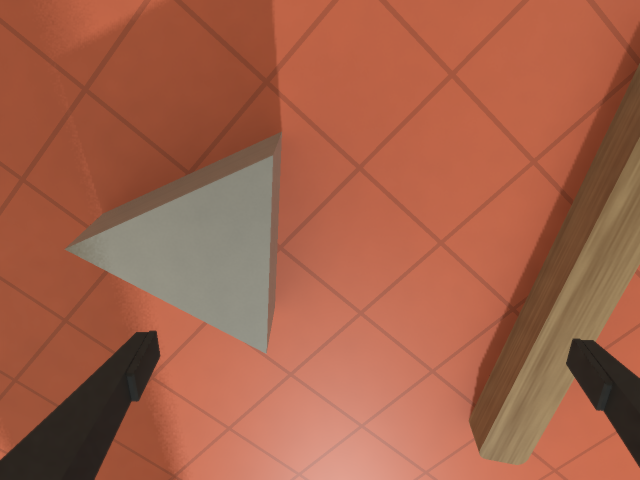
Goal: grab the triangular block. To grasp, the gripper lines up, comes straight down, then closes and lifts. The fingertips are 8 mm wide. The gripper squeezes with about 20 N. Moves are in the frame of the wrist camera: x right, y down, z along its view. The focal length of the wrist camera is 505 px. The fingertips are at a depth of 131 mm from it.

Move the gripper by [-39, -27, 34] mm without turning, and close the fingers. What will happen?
It's held firmly, and lifts cleanly.

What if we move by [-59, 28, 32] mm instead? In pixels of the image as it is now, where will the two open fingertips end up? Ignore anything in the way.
[9, 410] and [337, 417]

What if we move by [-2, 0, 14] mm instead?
[168, 332] and [536, 339]

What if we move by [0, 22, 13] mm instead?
[173, 410] and [545, 417]

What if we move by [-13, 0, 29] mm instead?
[147, 324] and [482, 330]
